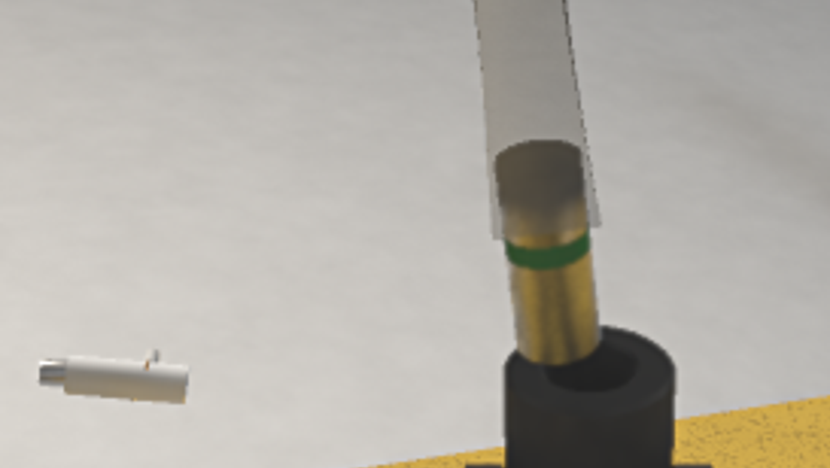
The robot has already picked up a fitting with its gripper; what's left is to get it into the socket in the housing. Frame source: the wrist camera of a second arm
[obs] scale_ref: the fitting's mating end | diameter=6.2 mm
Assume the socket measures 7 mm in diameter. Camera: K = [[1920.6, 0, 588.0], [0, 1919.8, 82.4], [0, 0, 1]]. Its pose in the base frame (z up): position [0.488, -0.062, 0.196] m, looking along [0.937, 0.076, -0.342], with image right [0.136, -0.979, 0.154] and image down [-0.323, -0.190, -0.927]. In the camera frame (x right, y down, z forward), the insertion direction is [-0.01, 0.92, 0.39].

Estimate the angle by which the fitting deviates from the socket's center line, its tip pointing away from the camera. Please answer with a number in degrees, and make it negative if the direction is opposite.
1
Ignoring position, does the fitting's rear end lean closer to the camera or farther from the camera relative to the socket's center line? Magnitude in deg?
Closer, 1°
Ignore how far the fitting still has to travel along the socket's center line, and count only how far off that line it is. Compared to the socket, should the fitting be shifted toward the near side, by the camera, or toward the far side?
Toward the far side, 2.3 mm.
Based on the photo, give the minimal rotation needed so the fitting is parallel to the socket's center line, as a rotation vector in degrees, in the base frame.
[6, 2, 0]
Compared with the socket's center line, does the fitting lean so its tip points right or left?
Right
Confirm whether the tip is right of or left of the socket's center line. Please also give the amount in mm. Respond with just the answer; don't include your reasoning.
Left, 2.3 mm
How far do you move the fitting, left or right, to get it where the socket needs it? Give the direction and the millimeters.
2.3 mm right
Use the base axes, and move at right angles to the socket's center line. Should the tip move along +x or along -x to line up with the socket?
+x
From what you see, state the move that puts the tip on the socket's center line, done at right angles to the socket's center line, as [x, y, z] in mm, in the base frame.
[2.6, -1.9, 0.4]
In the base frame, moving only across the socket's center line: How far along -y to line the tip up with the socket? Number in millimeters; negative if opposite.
1.9
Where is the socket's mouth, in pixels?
(589, 365)
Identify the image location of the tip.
(559, 342)
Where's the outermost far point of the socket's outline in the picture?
(589, 341)
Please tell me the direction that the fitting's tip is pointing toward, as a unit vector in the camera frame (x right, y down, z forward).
[0.09, 0.91, 0.40]
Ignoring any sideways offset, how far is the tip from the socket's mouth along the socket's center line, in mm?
3.3 mm
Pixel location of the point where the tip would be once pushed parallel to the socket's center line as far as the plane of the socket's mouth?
(559, 382)
